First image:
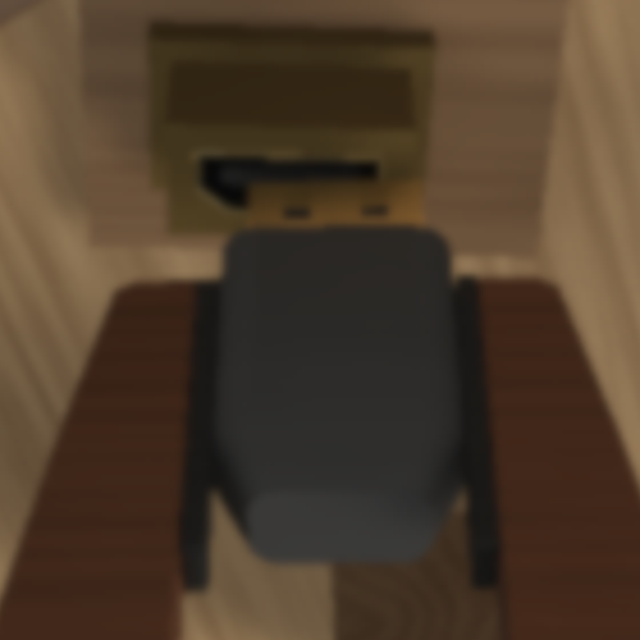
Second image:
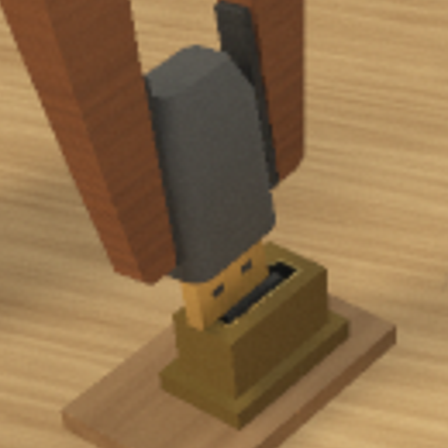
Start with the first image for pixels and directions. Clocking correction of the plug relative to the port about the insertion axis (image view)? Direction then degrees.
CW 3 deg
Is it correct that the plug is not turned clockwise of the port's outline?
Yes
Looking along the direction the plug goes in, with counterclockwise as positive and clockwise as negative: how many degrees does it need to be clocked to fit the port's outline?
-3°
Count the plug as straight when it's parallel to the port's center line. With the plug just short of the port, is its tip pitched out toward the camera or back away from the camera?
Out toward the camera
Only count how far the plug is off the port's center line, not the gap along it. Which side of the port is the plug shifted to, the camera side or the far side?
The far side, 1.4 mm.
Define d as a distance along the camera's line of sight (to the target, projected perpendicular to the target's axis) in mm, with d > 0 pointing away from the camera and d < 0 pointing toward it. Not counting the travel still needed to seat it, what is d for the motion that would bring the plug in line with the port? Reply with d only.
-1.4
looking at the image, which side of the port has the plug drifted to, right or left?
right
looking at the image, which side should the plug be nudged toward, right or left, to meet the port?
left
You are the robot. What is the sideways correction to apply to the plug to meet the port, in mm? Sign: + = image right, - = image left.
-3.8 mm
